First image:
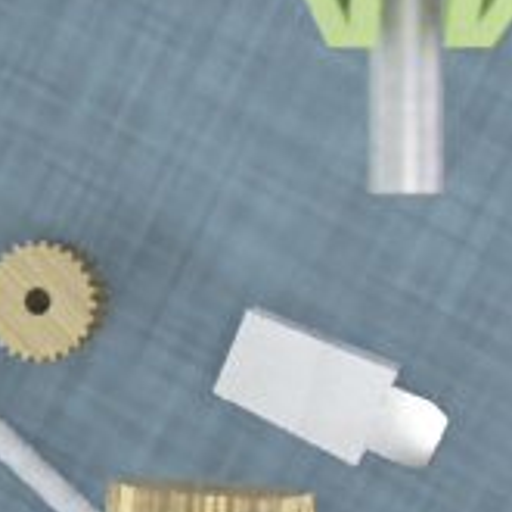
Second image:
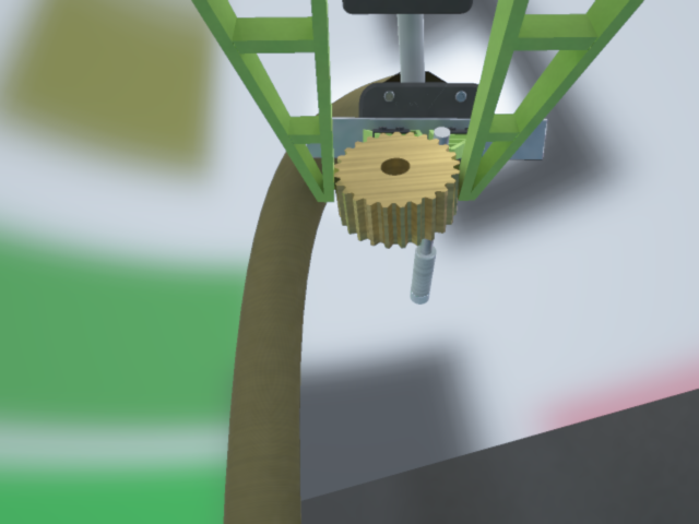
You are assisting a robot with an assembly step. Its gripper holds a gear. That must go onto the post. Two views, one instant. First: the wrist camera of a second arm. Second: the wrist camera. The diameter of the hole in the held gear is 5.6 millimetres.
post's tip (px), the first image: [405, 193]
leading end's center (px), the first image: [211, 487]
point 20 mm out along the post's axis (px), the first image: [406, 480]
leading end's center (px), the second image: [397, 207]
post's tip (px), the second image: [442, 132]
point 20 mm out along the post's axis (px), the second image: [449, 78]
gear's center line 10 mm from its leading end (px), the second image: [395, 166]
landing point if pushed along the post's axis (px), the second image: [391, 297]
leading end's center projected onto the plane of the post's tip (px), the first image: [211, 199]
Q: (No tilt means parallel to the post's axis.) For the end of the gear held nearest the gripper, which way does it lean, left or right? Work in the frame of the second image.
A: left
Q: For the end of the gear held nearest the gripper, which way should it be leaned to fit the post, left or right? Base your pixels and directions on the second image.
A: right
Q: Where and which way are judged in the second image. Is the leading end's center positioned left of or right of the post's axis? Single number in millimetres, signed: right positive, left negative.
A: -9.1
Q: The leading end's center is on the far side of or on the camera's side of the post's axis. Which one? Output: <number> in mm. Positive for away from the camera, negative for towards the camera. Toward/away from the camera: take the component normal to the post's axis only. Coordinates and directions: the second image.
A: -67.1
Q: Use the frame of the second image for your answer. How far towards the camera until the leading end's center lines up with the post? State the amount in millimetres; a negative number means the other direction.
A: -67.1
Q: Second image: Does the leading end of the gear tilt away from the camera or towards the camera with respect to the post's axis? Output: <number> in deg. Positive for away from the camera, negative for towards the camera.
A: -6
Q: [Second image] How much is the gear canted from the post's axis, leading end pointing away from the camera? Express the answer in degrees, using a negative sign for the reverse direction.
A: -6
